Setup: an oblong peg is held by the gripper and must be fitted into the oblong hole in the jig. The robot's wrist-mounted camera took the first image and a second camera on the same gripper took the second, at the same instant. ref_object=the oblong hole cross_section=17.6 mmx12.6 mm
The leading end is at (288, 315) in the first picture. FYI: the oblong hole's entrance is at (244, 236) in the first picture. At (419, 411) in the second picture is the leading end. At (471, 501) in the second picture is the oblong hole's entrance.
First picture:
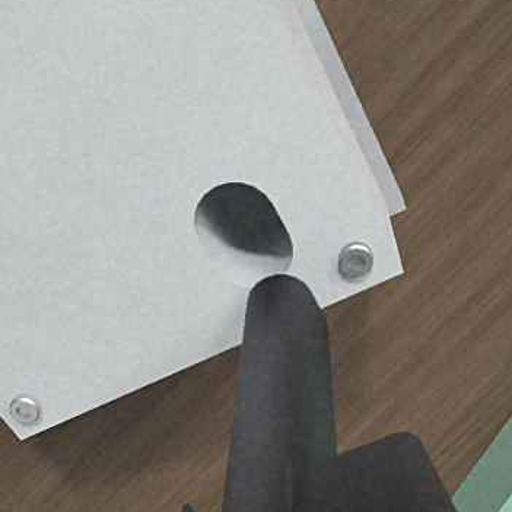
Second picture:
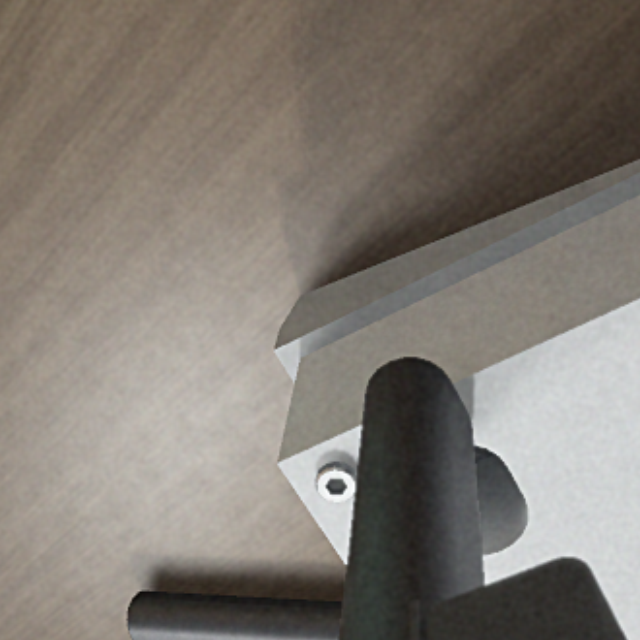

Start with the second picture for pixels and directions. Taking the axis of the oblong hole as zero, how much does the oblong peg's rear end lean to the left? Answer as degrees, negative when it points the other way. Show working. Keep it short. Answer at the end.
Leading end at (419, 411)
30 mm back along its center line: (417, 562)
If it were straight, that would be at (421, 561)
The difference has a component of 3.3 px to the left
At about 10.49 px/mm, that's 3.3 / 10.49 = 0.3 mm
Its rear end leans asin(0.3 / 30) = 1° that way, so its leading end points to the right
=> 1
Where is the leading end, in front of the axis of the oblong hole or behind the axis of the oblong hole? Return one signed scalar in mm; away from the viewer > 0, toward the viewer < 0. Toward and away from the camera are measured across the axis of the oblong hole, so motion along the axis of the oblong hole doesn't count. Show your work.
The second picture: leading end at (419, 411), oblong hole at (471, 501)
The first picture: leading end at (288, 315), oblong hole at (244, 236)
Let g be the gap along the axis, d the offset away from the second picture's camera, and s the offset to the right in the second picture
s ≈ -5.8 mm
In the second picture it looks -11.4 mm out along the axis: 0.55 g + 0.83 d + 0.03 s = -11.4
In the first picture it looks 10.9 mm out along the axis: 0.39 g - 0.89 d + 0.23 s = 10.9
Solving: g = 0.2 mm, d = -13.7 mm
=> -13.7
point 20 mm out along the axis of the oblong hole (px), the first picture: (233, 297)
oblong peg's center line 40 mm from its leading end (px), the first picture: (284, 480)
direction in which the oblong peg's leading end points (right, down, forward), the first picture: [0.02, -0.52, 0.85]
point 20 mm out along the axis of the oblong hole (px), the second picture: (480, 602)
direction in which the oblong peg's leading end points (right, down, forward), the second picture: [0.02, -0.52, 0.85]
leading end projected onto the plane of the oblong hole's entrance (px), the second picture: (419, 410)
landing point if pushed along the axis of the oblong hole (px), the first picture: (288, 314)
